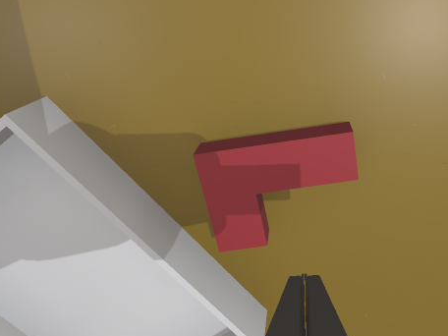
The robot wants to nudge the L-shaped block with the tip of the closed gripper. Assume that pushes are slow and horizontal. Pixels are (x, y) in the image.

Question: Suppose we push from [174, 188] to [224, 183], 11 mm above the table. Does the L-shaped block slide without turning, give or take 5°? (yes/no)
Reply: yes
